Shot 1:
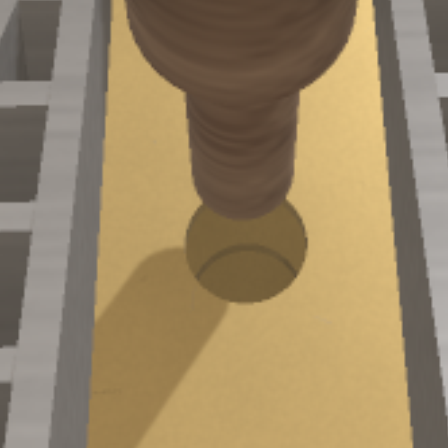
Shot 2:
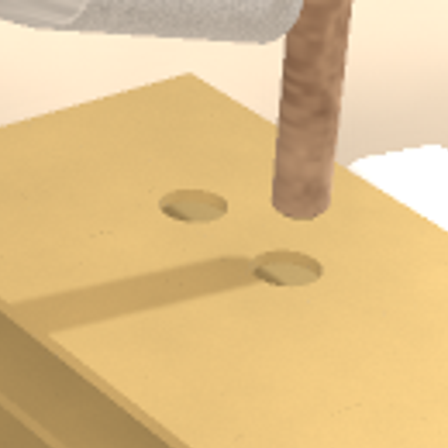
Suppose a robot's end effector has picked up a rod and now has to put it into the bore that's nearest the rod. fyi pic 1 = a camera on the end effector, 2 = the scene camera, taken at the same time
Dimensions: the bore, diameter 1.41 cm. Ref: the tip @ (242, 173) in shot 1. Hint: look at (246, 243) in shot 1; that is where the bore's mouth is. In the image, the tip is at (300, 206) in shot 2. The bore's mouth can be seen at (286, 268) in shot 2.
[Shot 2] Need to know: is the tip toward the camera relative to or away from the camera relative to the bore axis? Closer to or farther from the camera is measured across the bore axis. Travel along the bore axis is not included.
Away
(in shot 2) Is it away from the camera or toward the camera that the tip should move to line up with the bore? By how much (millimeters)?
Toward, 4 mm
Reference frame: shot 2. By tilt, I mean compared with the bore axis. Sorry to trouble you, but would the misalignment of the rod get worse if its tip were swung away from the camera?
Yes
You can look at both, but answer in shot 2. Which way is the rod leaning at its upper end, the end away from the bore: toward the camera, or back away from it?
Toward the camera
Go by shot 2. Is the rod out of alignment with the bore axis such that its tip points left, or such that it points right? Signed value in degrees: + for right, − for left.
1
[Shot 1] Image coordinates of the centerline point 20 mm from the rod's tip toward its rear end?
(242, 111)
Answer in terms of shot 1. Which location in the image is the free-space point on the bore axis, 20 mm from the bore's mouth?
(244, 179)
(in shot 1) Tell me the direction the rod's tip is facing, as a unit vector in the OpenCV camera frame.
[-0.03, 0.47, 0.88]
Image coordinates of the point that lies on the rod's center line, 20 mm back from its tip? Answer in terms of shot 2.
(309, 108)
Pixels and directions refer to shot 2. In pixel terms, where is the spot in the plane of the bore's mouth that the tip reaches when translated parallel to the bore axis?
(294, 258)
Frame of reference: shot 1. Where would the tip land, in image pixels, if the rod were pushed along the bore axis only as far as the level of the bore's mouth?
(243, 208)
